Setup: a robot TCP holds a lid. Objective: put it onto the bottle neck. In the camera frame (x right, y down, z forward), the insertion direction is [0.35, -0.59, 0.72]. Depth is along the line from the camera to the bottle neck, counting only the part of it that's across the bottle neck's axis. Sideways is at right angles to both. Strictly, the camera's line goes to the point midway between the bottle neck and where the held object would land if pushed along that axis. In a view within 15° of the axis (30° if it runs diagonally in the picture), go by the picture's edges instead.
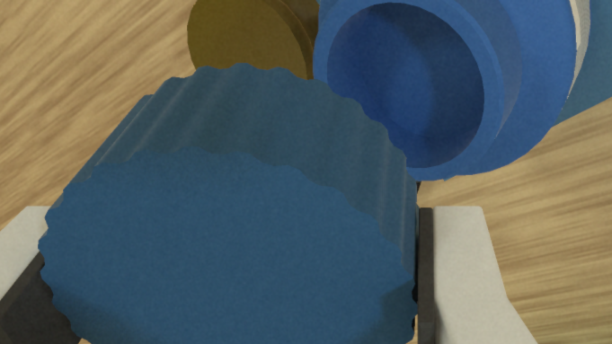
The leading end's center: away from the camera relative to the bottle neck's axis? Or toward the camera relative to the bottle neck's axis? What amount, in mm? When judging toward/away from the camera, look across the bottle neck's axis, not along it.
away, 7.5 mm

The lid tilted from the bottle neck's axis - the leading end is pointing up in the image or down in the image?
up

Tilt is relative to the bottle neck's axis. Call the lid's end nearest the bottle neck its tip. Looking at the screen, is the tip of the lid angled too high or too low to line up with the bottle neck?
Too high

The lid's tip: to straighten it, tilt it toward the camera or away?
Toward, by 13°.

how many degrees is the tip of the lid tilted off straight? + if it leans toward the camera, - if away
-13°

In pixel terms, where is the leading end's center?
(270, 208)

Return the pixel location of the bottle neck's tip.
(402, 92)

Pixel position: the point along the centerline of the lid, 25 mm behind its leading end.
(238, 301)

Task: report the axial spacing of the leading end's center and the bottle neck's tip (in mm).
50.8 mm

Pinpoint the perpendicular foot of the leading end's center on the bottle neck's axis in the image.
(298, 197)

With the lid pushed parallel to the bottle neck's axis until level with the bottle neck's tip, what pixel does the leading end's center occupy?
(379, 104)

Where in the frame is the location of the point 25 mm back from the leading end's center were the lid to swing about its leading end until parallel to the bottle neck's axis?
(185, 291)
